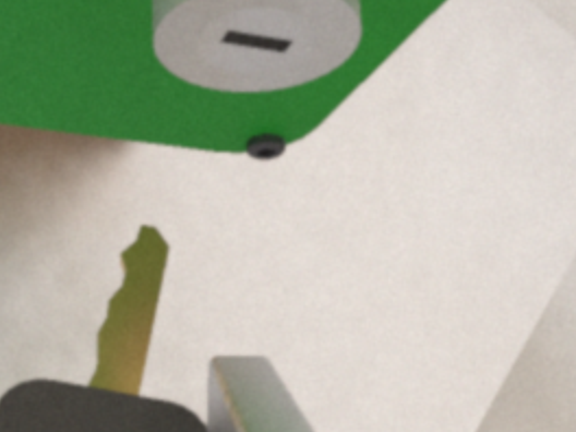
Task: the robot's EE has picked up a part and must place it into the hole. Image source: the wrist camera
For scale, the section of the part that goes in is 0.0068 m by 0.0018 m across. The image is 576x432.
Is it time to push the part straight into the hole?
No. Swing the part's rear end 9 degrees to the right and 21 degrees away from the viewer, pivoting on its tip. Twist it 15 degrees clockwise, as seen from its rear end. Shift the part 13.7 mm to the right and 36.2 mm toward the viewer. Then guide it straight in.
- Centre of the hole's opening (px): [256, 41]
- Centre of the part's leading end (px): [147, 229]
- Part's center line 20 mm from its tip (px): [121, 347]
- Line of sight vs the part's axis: 49 degrees
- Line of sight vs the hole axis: 59 degrees
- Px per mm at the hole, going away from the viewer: 5.0
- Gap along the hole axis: 6.7 mm
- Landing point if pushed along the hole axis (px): [147, 184]
